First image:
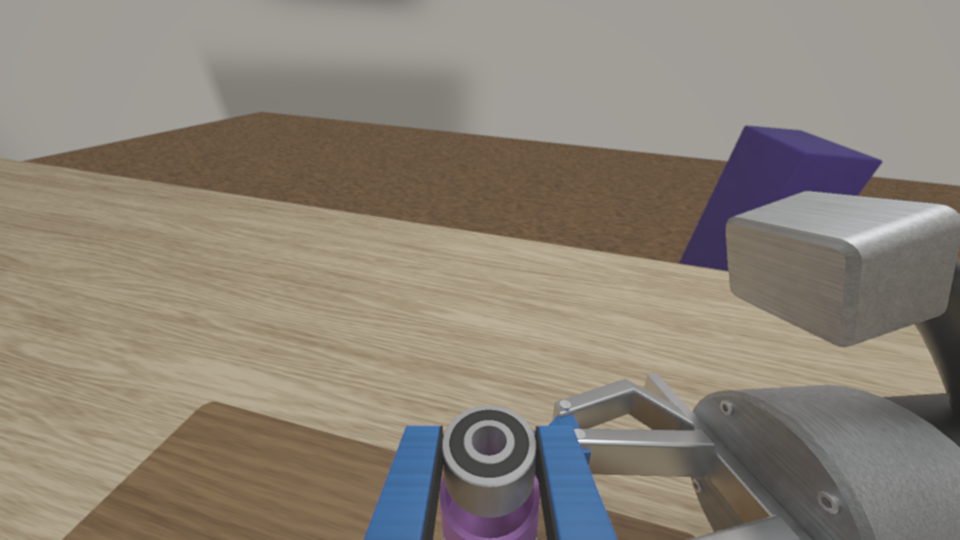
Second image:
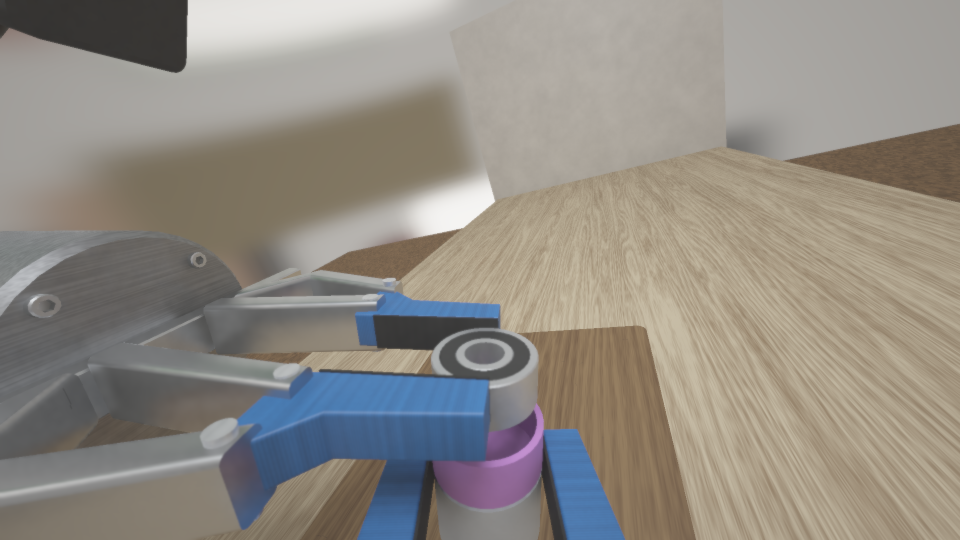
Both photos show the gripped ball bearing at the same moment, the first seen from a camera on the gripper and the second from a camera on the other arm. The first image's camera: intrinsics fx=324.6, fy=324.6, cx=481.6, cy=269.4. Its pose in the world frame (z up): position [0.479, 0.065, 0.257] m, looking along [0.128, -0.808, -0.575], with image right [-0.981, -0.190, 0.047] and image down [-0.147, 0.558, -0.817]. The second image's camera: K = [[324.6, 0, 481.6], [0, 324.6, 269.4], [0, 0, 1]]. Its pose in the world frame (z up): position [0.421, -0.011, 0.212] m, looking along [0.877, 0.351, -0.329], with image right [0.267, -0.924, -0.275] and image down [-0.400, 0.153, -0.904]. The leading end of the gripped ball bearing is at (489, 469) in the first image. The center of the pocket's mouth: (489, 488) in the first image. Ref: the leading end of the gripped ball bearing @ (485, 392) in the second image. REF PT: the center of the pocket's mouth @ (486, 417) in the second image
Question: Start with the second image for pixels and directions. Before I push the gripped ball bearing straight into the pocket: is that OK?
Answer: Yes. It's lined up and straight, so push it straight in.
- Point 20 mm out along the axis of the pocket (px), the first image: (489, 438)
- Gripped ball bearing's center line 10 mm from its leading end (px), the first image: (489, 443)
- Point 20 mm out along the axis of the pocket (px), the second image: (484, 350)
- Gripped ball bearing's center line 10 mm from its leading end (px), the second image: (484, 357)
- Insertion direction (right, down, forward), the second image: [0.03, 0.95, 0.31]
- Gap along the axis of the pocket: 7.9 mm
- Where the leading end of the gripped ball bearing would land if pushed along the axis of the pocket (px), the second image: (486, 417)
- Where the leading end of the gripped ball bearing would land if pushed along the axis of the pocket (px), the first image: (489, 488)
